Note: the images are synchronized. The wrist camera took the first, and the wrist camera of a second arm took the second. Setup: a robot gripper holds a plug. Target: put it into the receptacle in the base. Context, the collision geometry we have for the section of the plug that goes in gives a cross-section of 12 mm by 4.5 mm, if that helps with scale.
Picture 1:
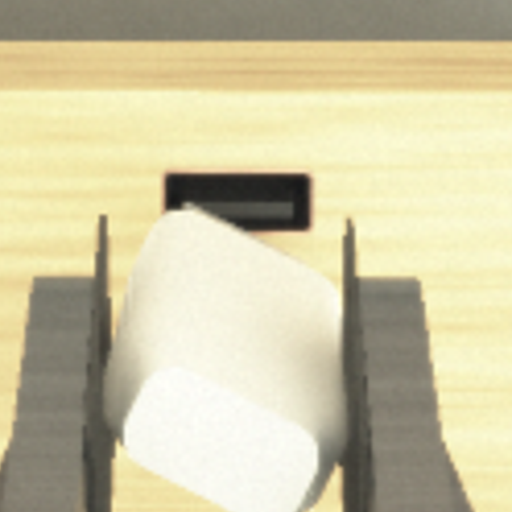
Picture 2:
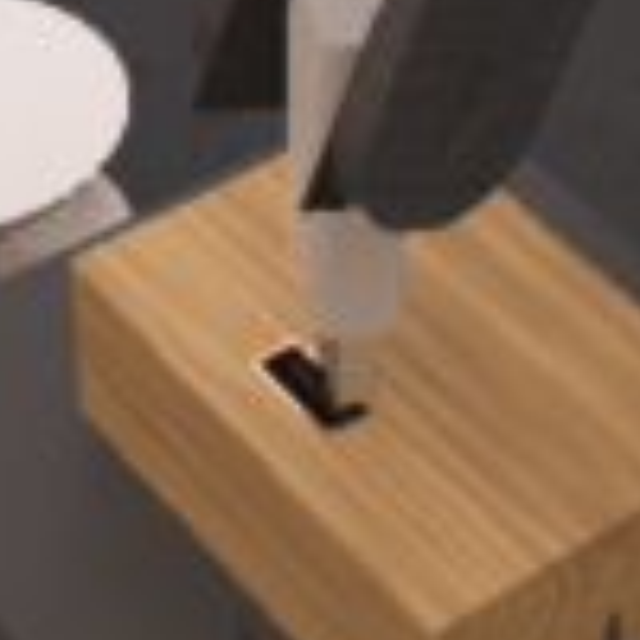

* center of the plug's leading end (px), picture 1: (237, 254)
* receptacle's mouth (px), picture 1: (238, 201)
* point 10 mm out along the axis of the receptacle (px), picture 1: (239, 232)
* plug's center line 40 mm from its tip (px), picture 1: (224, 402)
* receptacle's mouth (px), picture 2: (311, 387)
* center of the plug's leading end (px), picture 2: (345, 361)
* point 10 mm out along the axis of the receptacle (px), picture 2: (310, 318)
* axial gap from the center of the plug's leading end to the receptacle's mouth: 1 mm
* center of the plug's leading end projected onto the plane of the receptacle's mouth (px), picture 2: (345, 370)
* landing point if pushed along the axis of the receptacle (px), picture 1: (237, 250)
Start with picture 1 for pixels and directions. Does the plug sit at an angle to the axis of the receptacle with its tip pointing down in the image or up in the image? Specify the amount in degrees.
down, 1 degree
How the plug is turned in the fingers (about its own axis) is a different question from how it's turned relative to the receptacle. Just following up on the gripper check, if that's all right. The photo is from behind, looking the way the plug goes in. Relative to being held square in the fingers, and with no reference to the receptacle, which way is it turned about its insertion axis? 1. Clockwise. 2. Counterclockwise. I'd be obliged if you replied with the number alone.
1
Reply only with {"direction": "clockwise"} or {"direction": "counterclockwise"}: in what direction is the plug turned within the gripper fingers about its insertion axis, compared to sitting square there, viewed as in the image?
{"direction": "clockwise"}
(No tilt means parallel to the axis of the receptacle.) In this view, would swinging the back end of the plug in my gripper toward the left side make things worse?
Yes
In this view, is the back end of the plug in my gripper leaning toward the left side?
Yes
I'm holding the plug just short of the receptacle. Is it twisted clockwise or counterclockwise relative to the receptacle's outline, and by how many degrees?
Clockwise, 26 degrees.
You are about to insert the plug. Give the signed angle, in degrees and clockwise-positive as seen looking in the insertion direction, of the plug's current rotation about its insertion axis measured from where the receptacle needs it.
+26°
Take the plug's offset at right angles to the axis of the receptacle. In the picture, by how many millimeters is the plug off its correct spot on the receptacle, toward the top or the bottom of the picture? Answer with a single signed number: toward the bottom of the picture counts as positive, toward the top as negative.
+4 mm
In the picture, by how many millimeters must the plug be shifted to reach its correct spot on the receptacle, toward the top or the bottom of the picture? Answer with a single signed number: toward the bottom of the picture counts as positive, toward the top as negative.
-4 mm
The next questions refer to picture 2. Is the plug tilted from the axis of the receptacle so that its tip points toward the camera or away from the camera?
away
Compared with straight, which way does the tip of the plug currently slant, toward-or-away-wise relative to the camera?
Away from the camera
